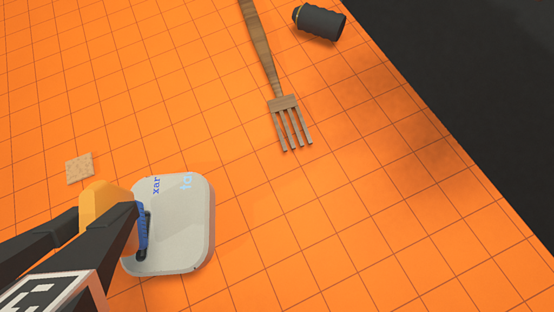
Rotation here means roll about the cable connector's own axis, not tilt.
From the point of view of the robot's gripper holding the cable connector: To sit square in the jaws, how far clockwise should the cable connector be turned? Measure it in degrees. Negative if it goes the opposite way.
+13
